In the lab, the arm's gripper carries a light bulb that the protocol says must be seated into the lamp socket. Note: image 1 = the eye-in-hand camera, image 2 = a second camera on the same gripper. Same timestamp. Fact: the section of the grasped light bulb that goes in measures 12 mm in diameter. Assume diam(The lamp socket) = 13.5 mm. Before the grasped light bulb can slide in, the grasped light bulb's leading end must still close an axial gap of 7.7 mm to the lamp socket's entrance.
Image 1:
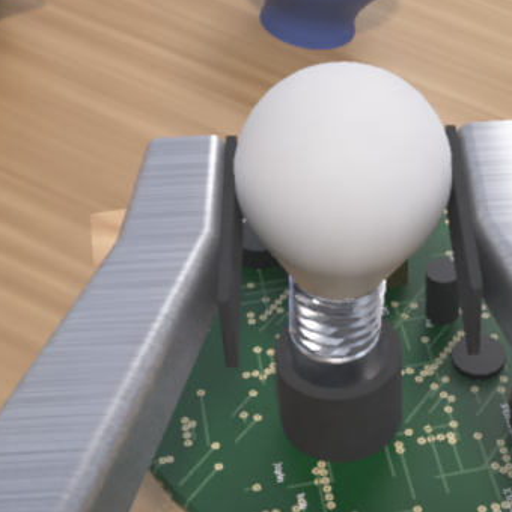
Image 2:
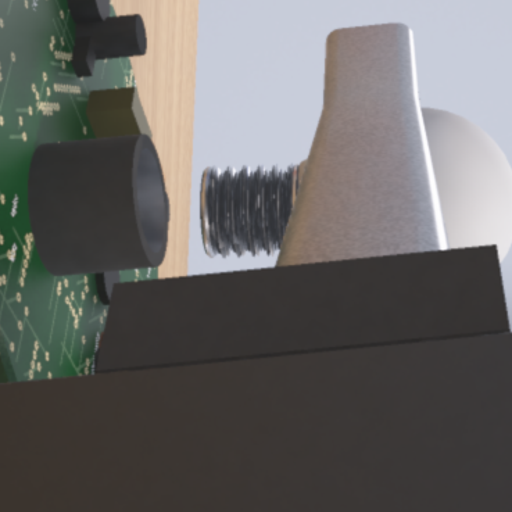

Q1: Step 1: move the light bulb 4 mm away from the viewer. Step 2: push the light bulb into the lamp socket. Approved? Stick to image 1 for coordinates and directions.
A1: No. Swing the light bulb's back end 4° to the left, pivoting on its leading end. Then make that move, and push it straight in.
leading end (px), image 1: (334, 331)
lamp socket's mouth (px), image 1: (337, 350)
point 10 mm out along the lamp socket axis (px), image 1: (334, 297)
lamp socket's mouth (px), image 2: (151, 200)
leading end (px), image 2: (207, 212)
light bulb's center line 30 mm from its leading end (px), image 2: (444, 205)
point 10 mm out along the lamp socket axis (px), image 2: (228, 193)
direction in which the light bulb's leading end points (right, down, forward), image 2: [-1.00, 0.03, -0.01]
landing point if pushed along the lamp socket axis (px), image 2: (147, 217)
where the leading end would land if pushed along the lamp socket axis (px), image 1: (336, 371)
